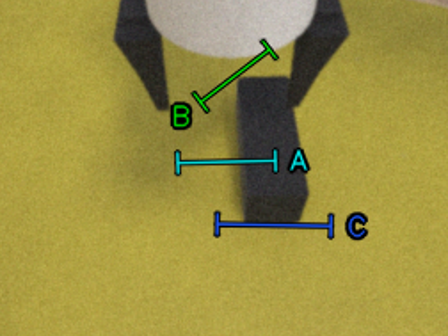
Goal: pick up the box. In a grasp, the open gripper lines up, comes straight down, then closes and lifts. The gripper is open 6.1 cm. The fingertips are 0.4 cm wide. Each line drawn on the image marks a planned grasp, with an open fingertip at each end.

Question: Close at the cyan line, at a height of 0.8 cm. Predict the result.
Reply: A finger hits the box on the way in.
